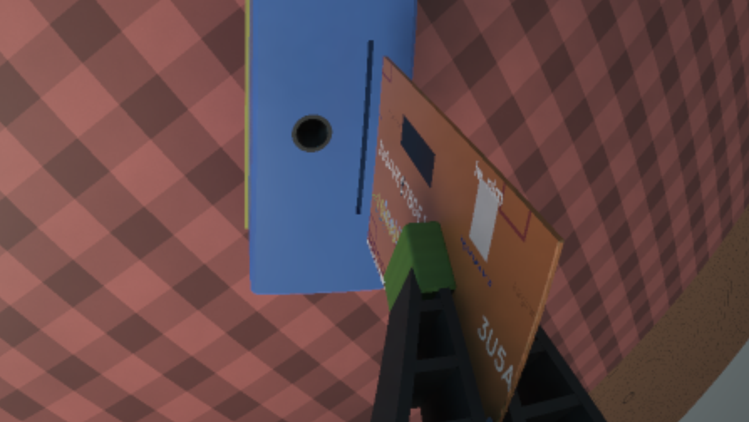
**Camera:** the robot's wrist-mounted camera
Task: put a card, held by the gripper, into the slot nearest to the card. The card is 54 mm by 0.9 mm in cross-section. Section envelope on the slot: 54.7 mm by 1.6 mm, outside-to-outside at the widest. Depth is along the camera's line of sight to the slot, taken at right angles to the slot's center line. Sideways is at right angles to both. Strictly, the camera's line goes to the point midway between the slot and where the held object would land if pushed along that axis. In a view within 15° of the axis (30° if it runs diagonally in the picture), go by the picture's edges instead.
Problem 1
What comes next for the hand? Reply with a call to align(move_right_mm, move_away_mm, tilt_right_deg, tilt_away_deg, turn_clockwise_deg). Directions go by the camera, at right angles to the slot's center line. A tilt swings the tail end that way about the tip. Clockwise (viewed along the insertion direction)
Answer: align(0.2, 0.2, 0, 0, 0)
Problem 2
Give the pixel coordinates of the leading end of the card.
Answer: (377, 155)
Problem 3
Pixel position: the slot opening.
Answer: (365, 132)
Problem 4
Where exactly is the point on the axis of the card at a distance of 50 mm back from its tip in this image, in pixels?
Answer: (436, 262)
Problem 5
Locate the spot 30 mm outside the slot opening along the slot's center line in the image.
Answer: (391, 178)
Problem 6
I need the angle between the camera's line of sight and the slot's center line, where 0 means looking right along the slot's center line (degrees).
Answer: 26 degrees
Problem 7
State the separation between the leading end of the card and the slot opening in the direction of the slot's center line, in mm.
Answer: 16.3 mm
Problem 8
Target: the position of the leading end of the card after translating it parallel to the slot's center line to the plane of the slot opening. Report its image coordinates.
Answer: (364, 132)
